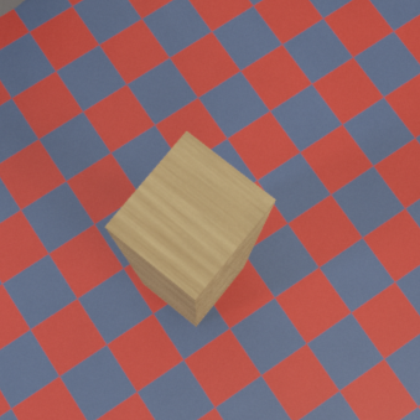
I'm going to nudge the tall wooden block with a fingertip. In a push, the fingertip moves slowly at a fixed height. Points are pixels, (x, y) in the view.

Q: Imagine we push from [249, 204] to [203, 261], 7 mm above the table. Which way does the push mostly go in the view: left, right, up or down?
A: down

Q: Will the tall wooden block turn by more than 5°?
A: No
